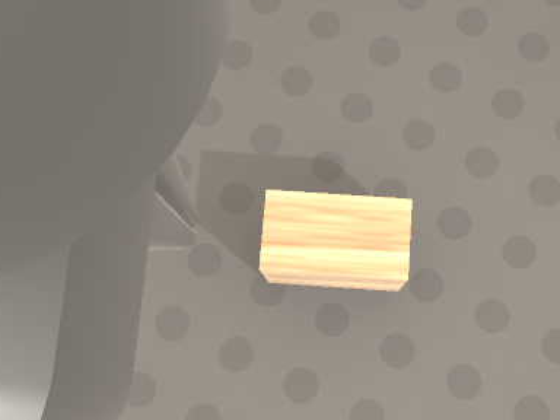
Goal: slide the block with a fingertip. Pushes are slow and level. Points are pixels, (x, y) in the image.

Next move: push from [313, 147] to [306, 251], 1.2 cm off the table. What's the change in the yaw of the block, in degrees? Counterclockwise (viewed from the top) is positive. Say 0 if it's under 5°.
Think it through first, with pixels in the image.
In the image, it goes mostly down.
The center of mass is at [335, 243].
The push's line passes left of the center of mass.
Pushing down, left of the center of mass, turns it counterclockwise.
Answer: 45
